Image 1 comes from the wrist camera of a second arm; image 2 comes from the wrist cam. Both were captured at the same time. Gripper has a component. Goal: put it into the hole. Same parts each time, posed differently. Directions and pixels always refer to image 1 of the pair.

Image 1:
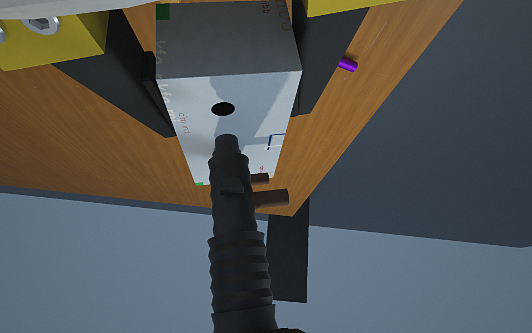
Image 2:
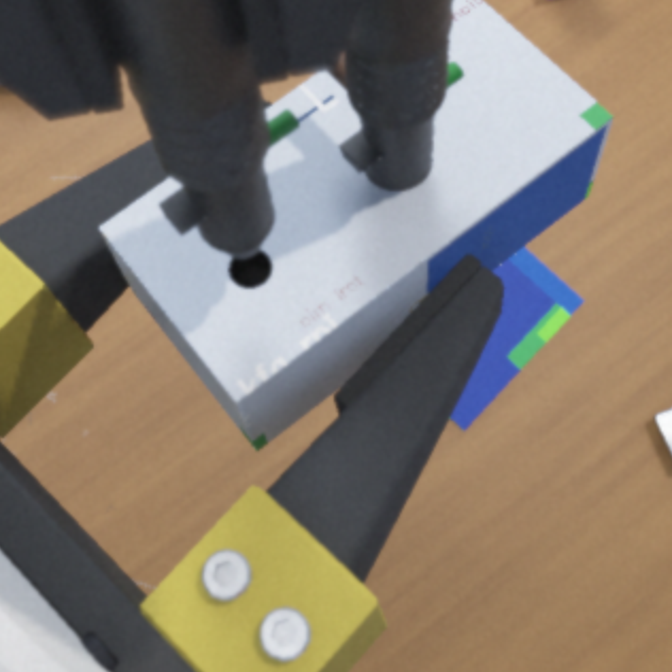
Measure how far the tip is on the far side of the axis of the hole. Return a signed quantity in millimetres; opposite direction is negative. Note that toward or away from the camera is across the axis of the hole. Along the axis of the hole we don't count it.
0.0
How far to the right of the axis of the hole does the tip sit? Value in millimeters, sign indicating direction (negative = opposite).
0.0
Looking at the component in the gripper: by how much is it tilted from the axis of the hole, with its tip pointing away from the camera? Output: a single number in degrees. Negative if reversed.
0
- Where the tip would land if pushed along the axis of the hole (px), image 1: (223, 109)
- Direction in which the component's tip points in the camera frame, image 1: [-0.13, -0.91, 0.39]

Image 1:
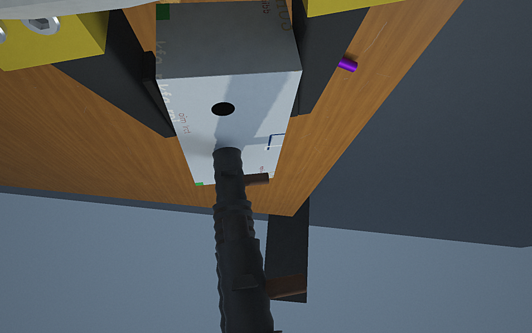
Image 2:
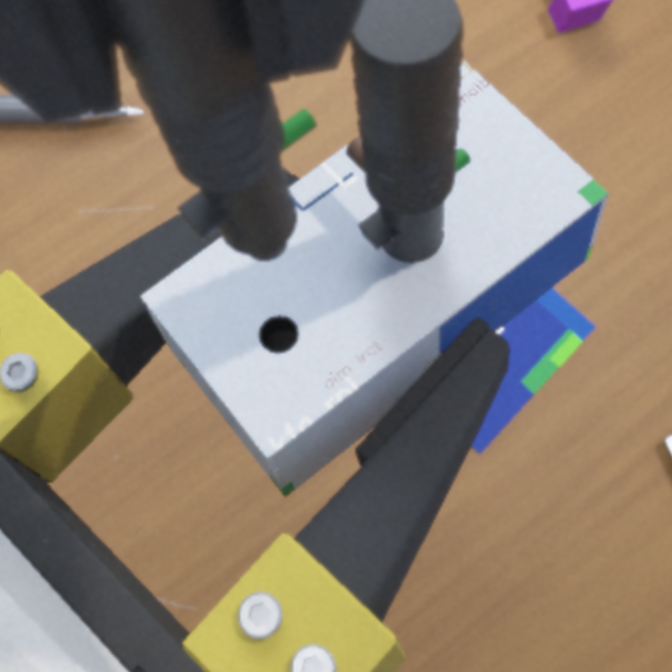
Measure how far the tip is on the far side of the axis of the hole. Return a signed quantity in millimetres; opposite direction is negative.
+1.8
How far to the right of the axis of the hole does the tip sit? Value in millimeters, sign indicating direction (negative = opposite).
0.0
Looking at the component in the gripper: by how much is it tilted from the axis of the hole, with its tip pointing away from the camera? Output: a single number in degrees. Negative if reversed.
+2
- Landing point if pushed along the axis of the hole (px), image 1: (223, 114)
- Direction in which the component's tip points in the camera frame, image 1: [-0.17, -0.90, 0.41]

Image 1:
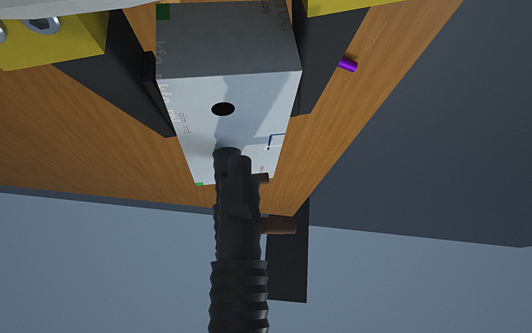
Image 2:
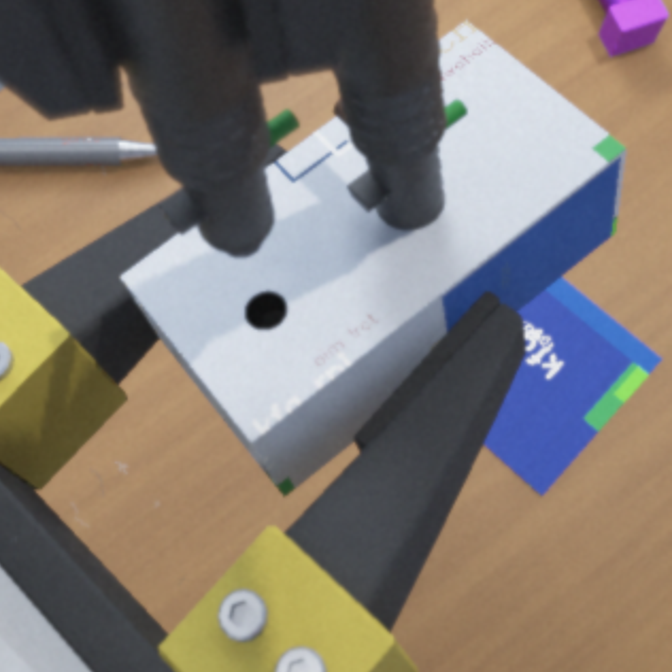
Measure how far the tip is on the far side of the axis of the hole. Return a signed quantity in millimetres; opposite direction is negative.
+1.5
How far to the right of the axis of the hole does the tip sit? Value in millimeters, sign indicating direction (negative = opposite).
+2.3
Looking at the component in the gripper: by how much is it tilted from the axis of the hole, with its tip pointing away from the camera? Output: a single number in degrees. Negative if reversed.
-1
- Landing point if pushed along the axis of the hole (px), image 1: (234, 112)
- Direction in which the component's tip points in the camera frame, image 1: [-0.02, -0.93, 0.37]
